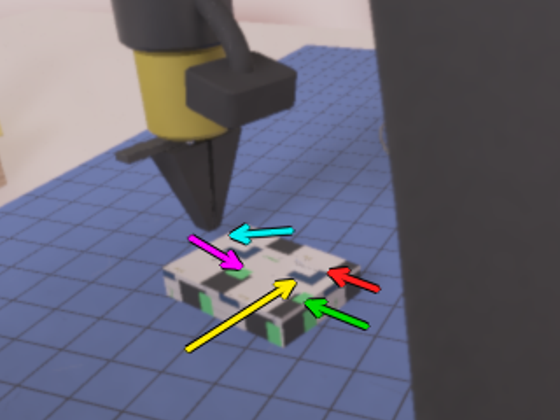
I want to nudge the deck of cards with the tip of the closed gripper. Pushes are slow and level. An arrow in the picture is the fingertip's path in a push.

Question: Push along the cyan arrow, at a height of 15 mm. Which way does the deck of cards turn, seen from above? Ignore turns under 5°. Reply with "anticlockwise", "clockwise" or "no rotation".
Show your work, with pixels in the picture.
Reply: The push goes from (290, 230) to (232, 235).
In the picture, it goes mostly left.
The center of mass is at (262, 280). Projected to the push's height, it's at (261, 272).
The push's line passes above the center of mass.
Pushing left, above the center of mass, turns it counterclockwise.
Answer: anticlockwise
